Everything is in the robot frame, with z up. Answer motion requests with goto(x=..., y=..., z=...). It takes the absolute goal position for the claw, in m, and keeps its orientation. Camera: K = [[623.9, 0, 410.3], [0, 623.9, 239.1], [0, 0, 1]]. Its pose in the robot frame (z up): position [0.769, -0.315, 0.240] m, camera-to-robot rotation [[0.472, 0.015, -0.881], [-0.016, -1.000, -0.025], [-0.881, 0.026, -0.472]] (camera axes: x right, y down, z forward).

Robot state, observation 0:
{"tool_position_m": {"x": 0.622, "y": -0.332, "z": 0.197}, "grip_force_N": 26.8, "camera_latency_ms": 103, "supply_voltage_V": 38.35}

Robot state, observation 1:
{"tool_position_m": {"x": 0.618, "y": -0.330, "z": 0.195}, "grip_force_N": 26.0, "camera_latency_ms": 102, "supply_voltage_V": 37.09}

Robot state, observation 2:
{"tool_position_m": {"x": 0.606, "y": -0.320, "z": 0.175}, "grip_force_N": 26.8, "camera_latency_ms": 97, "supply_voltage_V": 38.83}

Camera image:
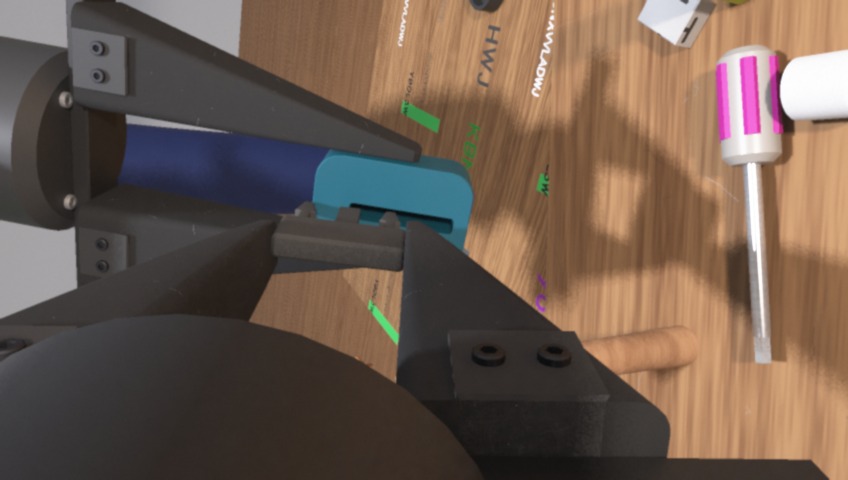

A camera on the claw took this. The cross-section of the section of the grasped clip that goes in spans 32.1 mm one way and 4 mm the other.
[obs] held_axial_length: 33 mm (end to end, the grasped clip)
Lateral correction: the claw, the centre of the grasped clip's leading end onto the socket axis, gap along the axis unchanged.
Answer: goto(x=0.613, y=-0.322, z=0.161)

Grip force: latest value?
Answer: 26.8 N

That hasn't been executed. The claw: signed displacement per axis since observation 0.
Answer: {"x": -0.016, "y": 0.012, "z": -0.022}

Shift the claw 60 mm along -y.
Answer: goto(x=0.606, y=-0.380, z=0.175)
